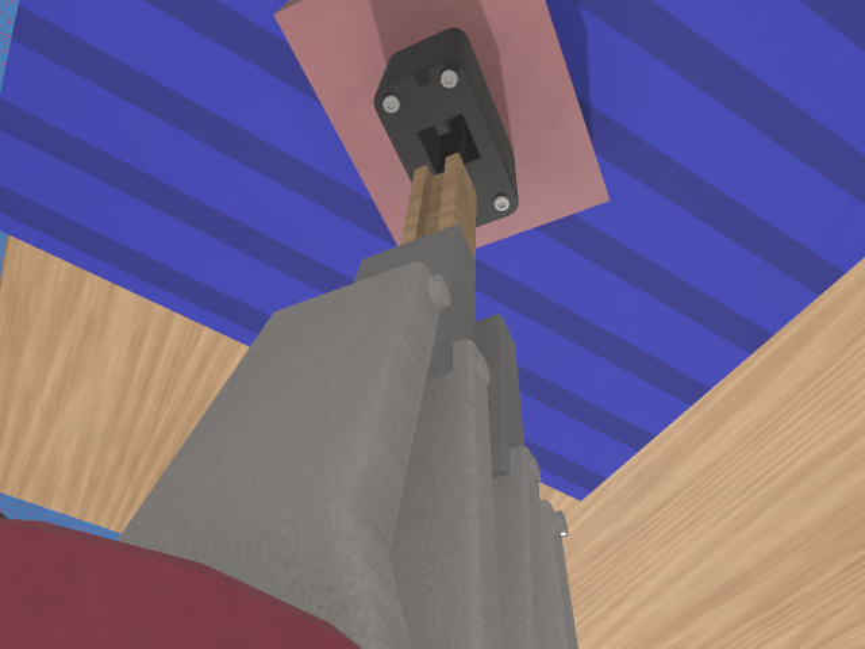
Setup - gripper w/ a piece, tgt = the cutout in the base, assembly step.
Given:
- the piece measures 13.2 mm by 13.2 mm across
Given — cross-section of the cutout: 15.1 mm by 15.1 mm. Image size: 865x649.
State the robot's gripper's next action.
It's lined up and straight, so push it straight in.
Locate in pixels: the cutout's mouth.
(449, 145)
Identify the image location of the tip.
(445, 181)
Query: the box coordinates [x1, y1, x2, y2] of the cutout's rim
[419, 116, 478, 172]
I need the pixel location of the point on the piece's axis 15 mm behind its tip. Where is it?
(443, 205)
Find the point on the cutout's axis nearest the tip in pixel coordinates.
(445, 181)
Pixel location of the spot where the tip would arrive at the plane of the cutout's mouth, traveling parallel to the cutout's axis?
(449, 145)
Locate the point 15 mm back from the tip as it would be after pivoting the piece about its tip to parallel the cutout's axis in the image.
(443, 205)
